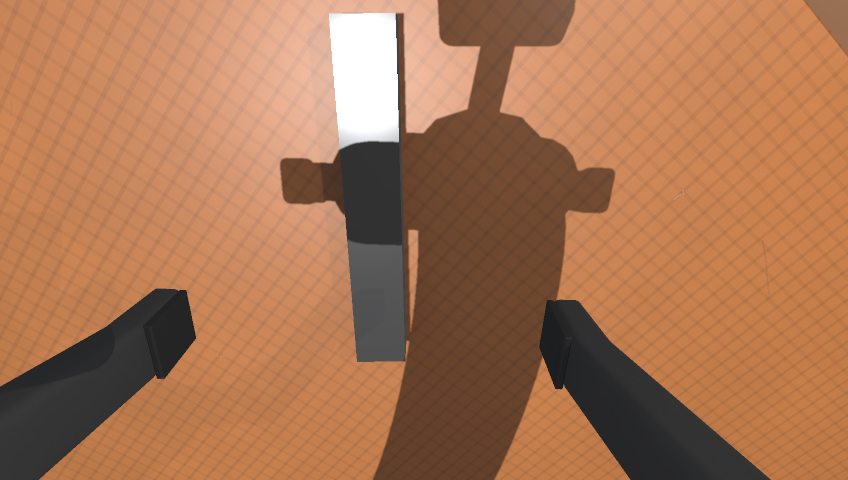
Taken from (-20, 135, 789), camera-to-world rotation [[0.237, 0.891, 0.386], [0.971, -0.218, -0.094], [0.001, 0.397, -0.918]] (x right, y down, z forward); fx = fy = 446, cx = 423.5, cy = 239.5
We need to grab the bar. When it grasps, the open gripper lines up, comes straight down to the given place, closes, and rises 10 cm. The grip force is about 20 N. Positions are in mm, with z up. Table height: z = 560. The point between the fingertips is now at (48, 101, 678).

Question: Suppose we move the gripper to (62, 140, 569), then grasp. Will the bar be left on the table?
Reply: Yes

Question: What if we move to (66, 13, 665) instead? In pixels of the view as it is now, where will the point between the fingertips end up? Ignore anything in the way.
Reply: (149, 388)

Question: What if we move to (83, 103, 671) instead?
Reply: (404, 390)
